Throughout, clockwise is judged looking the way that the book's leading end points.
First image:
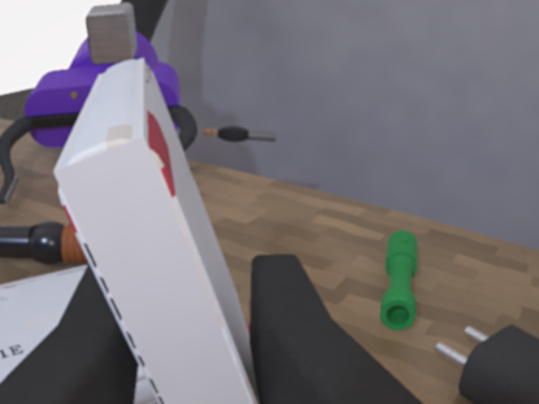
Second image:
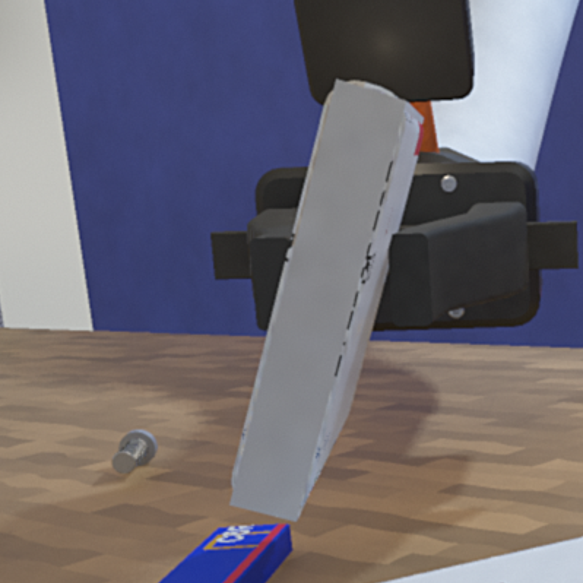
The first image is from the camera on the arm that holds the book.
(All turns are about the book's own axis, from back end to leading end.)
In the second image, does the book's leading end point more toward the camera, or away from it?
toward
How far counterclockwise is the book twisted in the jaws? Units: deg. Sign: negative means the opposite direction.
19
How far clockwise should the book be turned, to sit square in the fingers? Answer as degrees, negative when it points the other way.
19
